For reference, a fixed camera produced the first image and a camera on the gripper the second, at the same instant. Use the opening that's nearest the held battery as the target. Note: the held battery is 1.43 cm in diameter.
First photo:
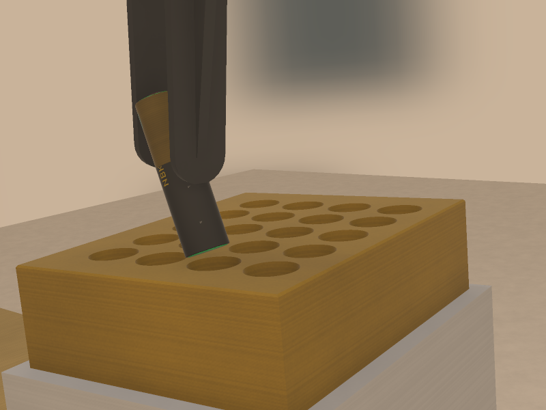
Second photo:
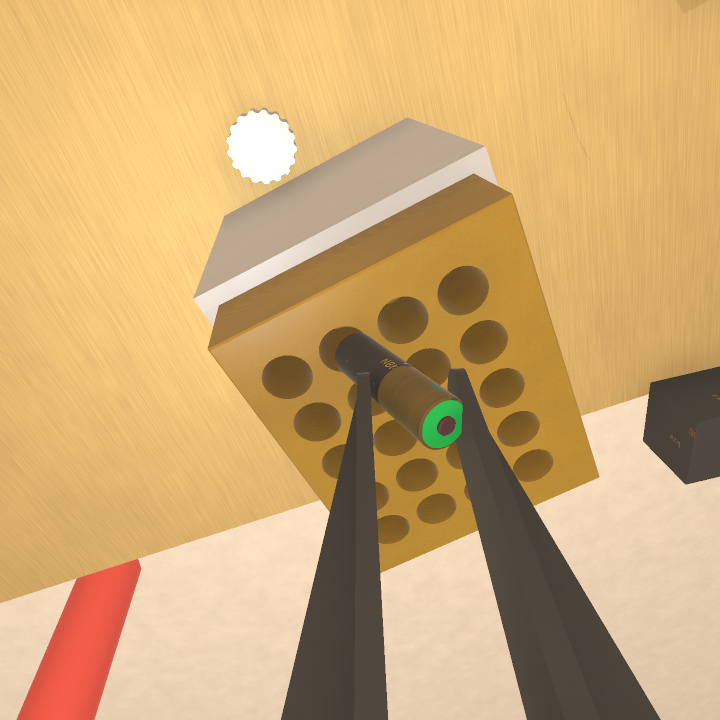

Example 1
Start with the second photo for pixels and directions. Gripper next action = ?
Swing the held battery's back end 19 degrees to the left, pivoting on its leading end. Shift the held battery 2.9 mm to the left. Then slide it straight in.
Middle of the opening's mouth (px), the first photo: (213, 263)
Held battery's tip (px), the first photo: (208, 251)
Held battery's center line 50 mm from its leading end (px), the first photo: (156, 98)
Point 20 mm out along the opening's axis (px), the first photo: (207, 199)
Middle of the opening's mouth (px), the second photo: (344, 349)
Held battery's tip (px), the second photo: (354, 353)
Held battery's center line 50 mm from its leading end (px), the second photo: (444, 424)
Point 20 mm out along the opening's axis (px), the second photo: (352, 381)
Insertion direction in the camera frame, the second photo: [-0.14, -0.49, 0.86]
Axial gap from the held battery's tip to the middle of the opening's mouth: 3.4 mm
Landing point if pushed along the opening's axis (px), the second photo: (353, 348)
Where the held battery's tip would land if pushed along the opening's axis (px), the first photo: (209, 261)
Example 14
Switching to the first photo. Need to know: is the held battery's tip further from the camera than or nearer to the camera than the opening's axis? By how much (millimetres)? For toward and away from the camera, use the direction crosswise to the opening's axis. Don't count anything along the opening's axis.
Further, 2.6 mm
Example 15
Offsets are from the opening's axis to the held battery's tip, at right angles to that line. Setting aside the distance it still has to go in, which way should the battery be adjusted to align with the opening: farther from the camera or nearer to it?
Nearer
